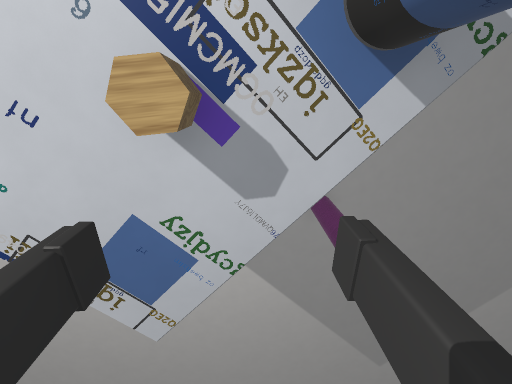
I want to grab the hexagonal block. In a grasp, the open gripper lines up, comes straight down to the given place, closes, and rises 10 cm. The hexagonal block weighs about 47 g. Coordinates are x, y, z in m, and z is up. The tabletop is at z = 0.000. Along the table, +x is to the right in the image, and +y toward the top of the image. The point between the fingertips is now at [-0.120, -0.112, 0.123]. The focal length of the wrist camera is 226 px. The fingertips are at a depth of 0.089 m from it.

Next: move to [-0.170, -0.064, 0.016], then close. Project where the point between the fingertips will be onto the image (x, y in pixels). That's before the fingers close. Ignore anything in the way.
[164, 110]

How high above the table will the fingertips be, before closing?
0.016 m

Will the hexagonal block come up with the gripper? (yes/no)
yes
